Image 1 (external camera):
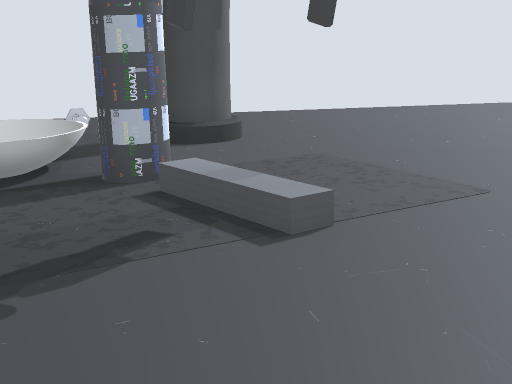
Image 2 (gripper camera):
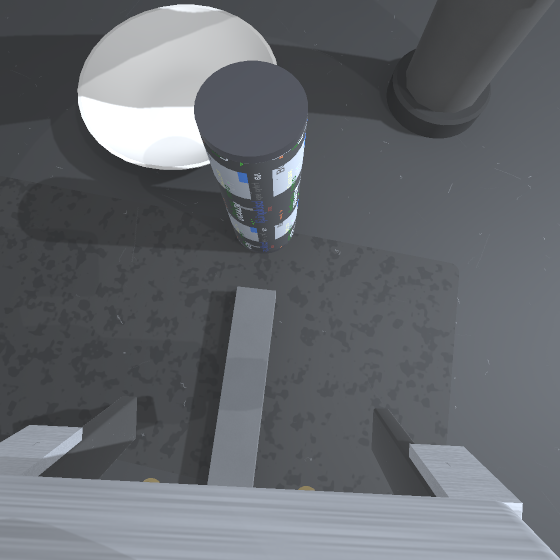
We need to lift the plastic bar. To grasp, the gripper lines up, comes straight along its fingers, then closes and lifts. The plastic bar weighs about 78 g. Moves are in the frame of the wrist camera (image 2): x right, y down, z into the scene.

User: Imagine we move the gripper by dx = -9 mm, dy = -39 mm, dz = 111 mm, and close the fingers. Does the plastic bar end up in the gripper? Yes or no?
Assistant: Yes

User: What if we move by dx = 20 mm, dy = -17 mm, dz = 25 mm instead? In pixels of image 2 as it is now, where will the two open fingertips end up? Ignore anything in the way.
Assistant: (198, 361) and (395, 371)

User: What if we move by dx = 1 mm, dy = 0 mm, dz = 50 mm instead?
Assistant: (177, 380) and (348, 388)
